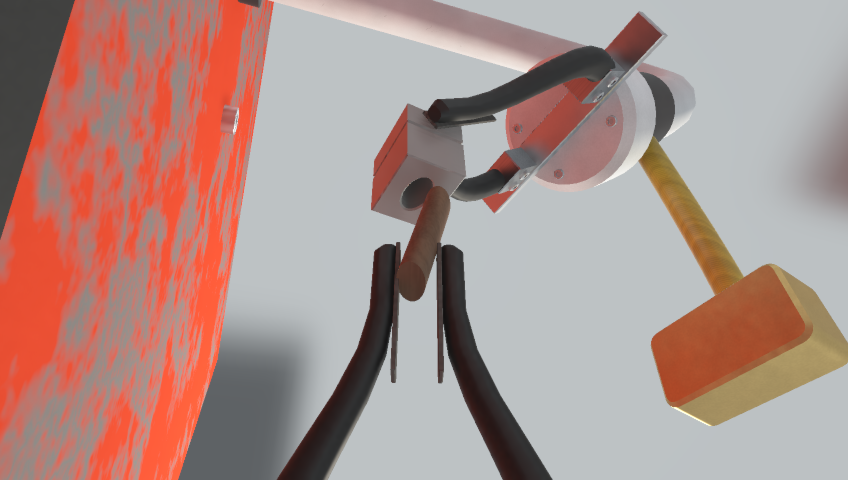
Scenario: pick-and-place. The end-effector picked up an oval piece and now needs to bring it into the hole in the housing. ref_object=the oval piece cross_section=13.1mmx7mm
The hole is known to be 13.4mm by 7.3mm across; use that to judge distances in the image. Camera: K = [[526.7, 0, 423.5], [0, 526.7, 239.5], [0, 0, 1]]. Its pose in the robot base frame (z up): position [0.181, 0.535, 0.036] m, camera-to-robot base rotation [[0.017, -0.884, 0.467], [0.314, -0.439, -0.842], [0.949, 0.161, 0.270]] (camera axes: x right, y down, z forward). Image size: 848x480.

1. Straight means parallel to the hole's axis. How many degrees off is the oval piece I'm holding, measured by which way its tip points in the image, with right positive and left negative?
14°

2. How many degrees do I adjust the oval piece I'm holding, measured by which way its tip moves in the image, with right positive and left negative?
-14°

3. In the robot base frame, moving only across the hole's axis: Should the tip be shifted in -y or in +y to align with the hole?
-y

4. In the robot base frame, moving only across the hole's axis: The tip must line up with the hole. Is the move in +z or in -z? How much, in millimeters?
4.7 mm -z

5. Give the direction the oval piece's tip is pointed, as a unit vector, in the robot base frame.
[0.91, -0.27, 0.31]

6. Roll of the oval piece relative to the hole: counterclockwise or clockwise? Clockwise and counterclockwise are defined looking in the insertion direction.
Counterclockwise

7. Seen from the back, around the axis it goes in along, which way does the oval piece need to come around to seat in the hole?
Clockwise

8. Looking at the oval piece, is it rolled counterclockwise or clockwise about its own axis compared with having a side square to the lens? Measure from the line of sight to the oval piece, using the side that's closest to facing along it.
Counterclockwise

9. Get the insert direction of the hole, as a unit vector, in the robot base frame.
[0.98, -0.22, 0.04]

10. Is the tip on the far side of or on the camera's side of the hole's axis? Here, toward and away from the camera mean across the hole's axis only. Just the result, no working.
Camera's side

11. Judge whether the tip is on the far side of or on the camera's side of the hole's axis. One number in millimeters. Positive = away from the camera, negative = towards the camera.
-2.0

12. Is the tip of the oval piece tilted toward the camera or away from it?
away

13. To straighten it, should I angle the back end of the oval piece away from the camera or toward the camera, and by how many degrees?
Away from the camera, 9 degrees

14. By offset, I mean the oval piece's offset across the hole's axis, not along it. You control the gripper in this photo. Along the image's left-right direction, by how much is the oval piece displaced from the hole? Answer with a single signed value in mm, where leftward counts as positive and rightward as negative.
-5.7 mm

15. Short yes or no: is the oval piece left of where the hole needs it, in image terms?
No

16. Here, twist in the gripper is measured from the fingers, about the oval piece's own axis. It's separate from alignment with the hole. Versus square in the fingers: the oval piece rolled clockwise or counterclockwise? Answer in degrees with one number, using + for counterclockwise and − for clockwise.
-1
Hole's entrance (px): (416, 194)
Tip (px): (437, 205)
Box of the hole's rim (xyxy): [401, 178, 432, 209]
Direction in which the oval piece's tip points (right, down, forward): [0.23, -0.64, 0.74]
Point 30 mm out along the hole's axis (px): (417, 280)
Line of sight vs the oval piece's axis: 39°

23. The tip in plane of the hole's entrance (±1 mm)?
No
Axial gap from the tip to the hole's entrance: 6.5 mm
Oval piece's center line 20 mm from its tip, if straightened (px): (440, 263)
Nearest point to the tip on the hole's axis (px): (417, 211)
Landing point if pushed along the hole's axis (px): (437, 188)
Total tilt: 16°
